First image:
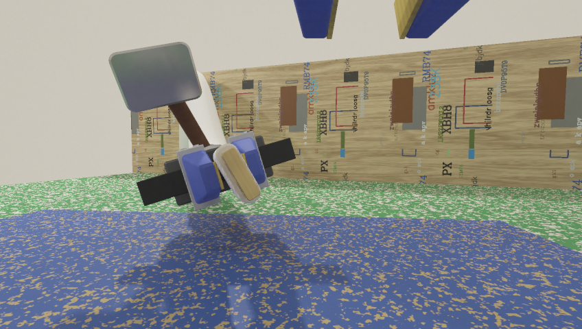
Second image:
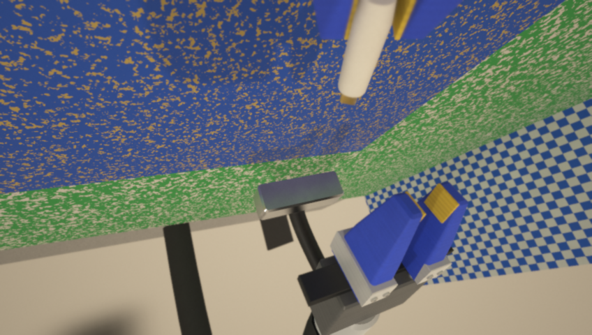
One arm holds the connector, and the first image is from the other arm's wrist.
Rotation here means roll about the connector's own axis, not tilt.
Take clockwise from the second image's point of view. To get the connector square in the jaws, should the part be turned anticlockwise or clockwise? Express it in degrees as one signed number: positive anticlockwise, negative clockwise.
13
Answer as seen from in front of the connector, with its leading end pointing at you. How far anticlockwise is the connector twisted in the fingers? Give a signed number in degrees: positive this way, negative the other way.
13
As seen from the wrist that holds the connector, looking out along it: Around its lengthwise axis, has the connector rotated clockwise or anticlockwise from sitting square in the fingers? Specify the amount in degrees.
13° clockwise
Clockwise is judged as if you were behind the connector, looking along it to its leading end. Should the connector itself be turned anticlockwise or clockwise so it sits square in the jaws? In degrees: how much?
13° anticlockwise
